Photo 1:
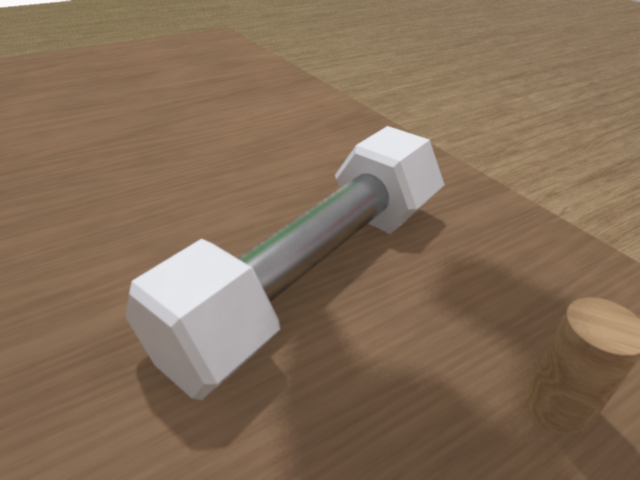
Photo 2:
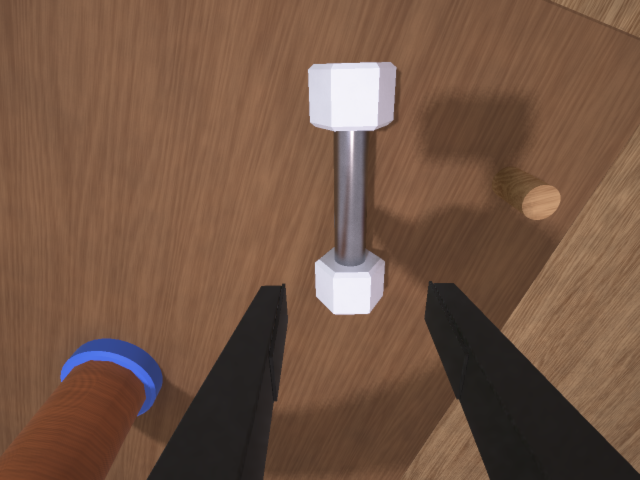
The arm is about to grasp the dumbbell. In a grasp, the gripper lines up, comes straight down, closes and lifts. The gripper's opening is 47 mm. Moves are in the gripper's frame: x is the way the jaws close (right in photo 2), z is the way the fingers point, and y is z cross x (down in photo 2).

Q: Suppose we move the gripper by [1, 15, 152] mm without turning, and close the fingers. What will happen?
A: It's held firmly, and lifts cleanly.

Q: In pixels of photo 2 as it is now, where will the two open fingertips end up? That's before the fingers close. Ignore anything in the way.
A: [308, 198] and [372, 197]
